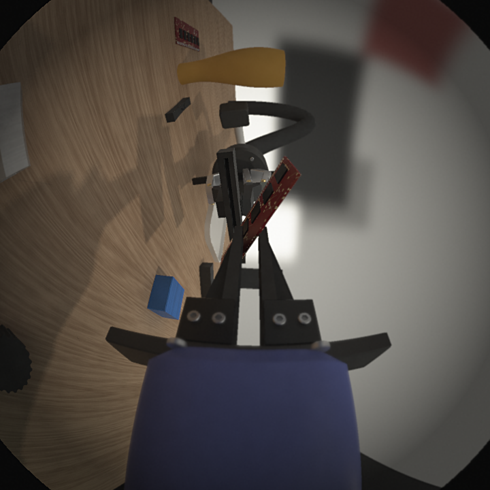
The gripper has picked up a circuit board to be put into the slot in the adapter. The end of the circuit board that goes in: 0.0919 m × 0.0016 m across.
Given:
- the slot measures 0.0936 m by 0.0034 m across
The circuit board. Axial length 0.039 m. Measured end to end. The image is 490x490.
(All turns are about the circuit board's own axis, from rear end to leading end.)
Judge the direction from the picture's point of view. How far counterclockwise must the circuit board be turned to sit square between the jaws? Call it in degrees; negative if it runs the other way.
28

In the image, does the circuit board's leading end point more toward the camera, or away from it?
Away

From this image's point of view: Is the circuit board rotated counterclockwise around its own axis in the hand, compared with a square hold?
No

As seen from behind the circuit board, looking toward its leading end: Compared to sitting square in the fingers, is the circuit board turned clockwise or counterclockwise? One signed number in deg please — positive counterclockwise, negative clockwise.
-28

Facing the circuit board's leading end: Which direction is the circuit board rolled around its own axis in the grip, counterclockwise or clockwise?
Counterclockwise
